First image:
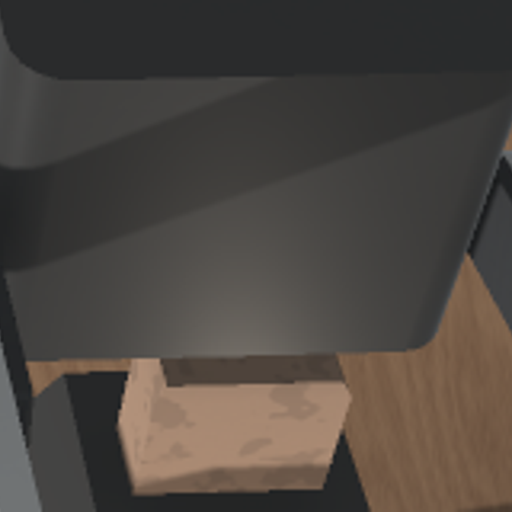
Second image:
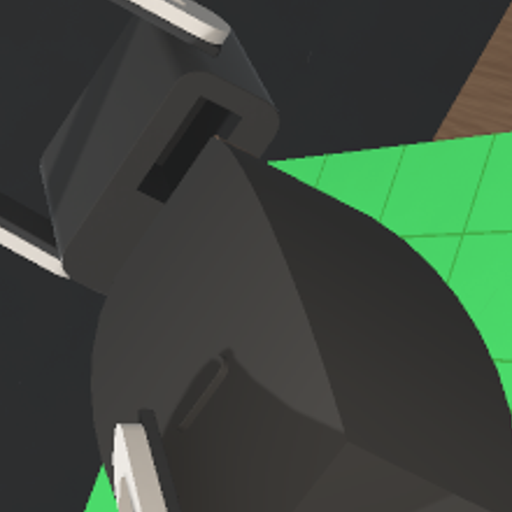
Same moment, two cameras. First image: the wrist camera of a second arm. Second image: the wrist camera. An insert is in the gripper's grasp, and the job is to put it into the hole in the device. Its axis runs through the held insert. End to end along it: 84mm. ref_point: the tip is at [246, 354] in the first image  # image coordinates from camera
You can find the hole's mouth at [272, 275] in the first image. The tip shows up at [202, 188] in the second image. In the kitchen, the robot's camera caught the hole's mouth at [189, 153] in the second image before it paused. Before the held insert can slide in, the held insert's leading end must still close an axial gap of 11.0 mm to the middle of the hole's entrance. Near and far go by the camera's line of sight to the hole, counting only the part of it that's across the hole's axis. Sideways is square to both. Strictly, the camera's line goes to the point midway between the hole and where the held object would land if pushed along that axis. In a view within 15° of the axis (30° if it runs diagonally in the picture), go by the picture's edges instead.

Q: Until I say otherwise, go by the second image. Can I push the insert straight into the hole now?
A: Yes. It's lined up and straight, so slide it straight in.
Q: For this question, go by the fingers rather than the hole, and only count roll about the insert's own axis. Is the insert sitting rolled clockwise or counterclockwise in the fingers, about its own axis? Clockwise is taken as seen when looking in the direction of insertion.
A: Clockwise
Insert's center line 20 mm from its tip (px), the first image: [210, 488]
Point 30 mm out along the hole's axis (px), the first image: [213, 481]
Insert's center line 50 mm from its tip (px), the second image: [280, 381]
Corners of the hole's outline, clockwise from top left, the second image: [200, 95], [242, 117], [178, 210], [136, 189]
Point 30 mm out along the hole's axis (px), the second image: [229, 251]
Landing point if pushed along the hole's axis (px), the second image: [188, 155]
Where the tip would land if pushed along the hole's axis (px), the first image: [268, 274]
